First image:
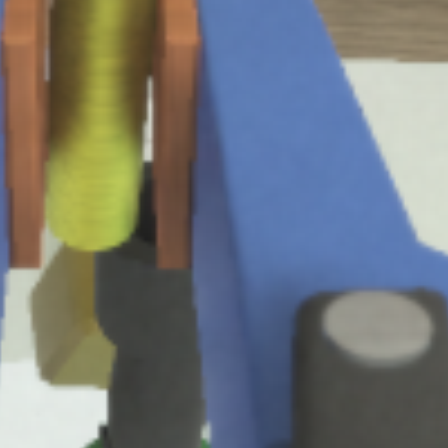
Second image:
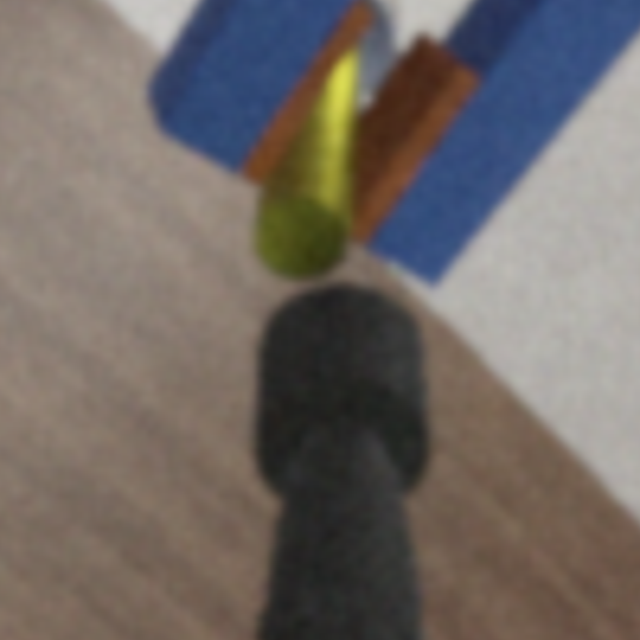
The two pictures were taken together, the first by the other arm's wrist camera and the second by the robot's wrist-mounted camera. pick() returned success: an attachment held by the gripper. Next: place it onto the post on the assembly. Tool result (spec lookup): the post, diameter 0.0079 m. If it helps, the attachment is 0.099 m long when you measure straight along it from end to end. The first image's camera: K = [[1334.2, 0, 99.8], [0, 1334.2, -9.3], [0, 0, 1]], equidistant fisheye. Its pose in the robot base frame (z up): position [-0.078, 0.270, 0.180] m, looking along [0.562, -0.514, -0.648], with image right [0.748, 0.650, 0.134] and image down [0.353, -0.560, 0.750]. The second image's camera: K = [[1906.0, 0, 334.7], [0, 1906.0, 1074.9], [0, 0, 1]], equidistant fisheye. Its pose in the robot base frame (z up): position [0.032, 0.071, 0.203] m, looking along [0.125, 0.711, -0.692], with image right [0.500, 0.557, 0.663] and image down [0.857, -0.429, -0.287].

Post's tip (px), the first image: [90, 214]
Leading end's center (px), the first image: [169, 211]
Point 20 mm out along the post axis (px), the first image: [82, 351]
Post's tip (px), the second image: [300, 240]
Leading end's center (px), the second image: [340, 350]
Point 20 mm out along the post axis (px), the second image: [288, 365]
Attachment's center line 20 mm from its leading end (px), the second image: [342, 495]
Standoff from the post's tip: 4 mm
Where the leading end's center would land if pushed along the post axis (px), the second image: [342, 323]
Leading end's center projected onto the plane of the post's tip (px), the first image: [173, 177]
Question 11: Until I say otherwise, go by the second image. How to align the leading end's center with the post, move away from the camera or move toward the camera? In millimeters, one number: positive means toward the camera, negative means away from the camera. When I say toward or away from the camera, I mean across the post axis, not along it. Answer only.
8
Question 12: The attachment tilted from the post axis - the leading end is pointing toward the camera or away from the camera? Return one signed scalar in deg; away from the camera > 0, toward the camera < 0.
-2
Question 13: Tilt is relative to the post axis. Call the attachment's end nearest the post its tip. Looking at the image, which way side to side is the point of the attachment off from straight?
Left
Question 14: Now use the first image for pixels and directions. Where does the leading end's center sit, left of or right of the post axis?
Right
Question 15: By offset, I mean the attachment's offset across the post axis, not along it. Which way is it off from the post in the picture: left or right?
Right
